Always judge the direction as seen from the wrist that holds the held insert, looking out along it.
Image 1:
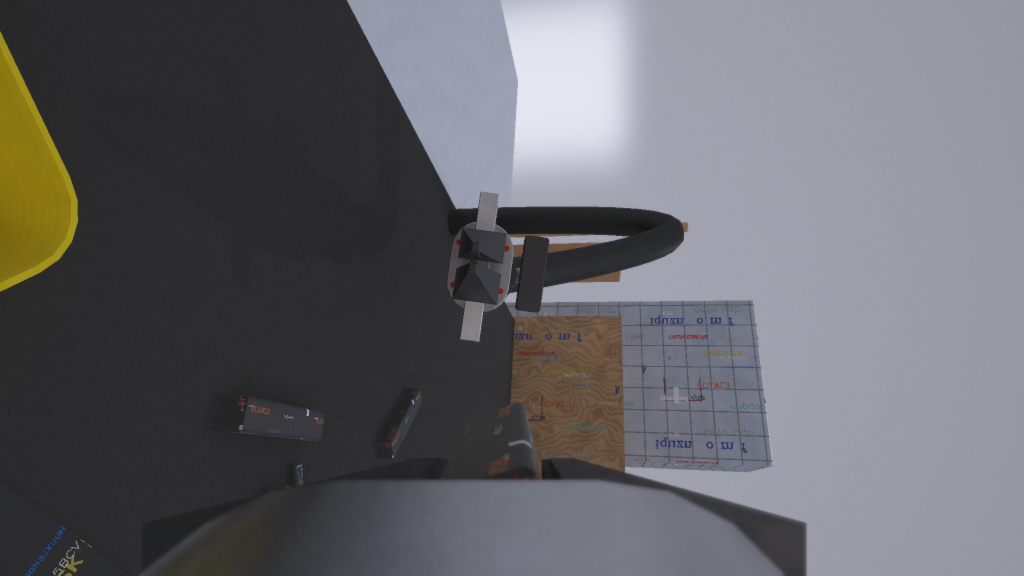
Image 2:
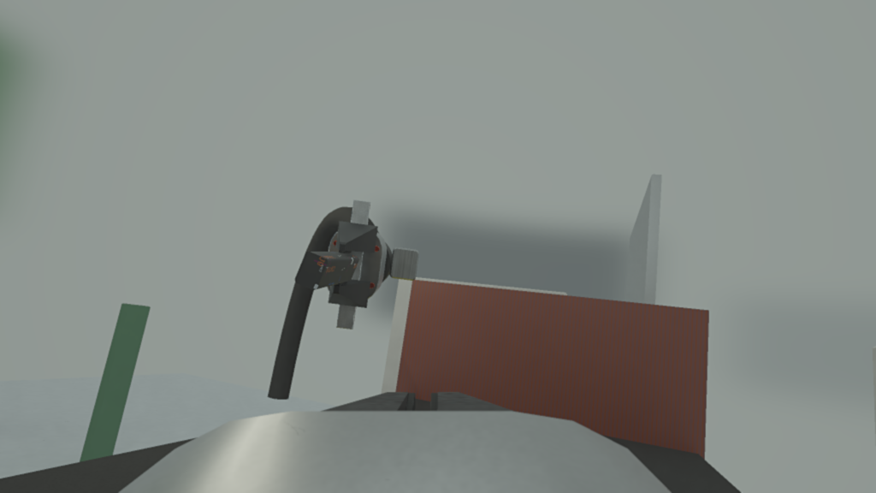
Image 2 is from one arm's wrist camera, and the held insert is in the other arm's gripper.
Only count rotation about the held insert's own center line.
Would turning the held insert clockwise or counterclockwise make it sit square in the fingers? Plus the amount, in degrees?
15 degrees clockwise
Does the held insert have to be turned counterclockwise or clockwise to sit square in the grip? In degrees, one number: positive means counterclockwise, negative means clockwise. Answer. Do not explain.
-15
